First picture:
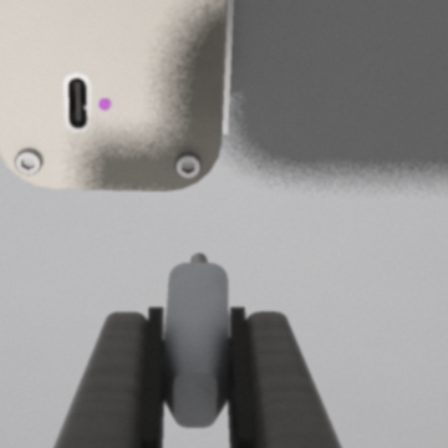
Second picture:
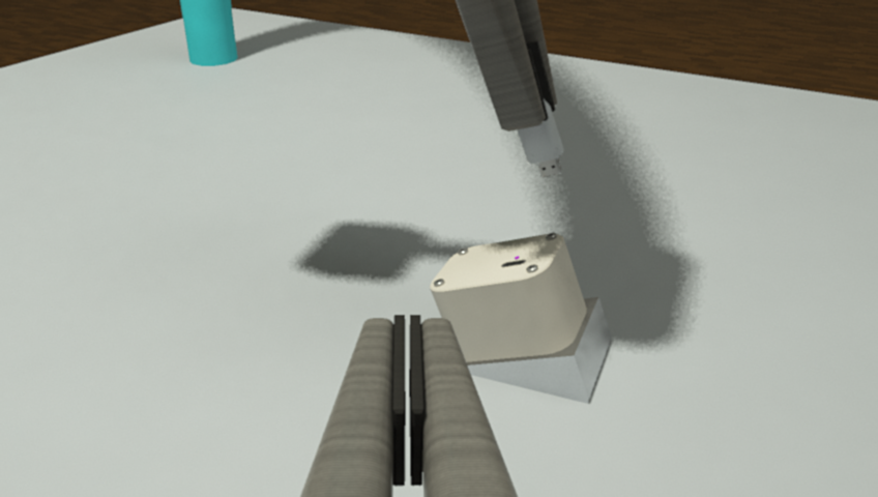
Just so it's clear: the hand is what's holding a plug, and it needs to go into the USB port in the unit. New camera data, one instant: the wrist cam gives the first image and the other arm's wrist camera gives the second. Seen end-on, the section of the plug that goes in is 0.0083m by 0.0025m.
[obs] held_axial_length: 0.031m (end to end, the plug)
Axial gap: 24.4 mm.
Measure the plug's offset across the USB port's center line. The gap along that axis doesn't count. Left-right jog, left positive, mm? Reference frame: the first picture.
21.0 mm

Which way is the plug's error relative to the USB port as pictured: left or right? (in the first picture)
Right
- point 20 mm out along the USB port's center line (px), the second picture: [496, 215]
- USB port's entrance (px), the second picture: [513, 263]
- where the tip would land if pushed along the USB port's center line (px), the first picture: [197, 203]
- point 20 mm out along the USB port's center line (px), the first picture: [65, 153]
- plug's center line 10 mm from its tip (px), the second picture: [543, 149]
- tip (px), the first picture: [198, 276]
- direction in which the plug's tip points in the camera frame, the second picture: [0.35, 0.87, 0.35]

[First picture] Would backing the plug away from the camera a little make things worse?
Yes

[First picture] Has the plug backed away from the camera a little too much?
Yes
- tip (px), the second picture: [552, 174]
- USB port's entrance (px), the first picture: [77, 103]
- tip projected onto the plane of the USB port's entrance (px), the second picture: [570, 232]

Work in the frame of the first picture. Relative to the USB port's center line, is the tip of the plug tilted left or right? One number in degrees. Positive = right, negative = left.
1
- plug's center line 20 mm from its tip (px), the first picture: [196, 351]
